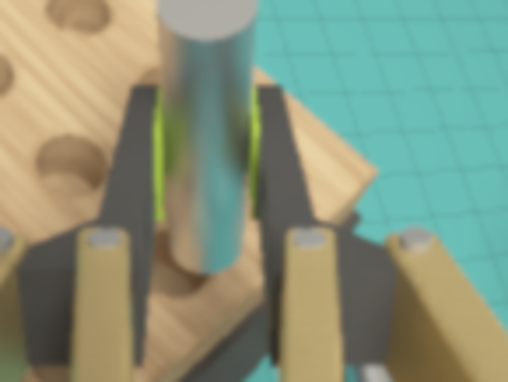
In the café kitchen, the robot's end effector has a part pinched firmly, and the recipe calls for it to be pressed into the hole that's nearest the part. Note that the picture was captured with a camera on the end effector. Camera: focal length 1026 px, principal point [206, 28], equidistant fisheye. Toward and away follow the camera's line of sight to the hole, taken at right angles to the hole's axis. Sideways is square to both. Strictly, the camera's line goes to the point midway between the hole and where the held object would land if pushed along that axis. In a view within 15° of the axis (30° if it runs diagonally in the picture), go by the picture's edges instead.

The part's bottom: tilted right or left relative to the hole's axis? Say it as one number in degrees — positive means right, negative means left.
12.1
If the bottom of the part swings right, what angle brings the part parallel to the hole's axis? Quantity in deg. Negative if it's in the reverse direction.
-12.1
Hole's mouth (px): [176, 259]
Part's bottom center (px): [206, 241]
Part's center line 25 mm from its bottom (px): [206, 177]
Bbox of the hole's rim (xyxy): [138, 225, 213, 293]
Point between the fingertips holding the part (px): [206, 126]
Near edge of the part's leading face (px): [193, 272]
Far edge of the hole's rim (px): [189, 229]
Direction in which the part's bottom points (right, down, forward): [0.00, 0.66, 0.75]
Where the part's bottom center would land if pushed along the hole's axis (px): [194, 267]
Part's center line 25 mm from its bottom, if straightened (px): [234, 180]
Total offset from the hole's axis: 5 mm
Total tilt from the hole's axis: 12.7°
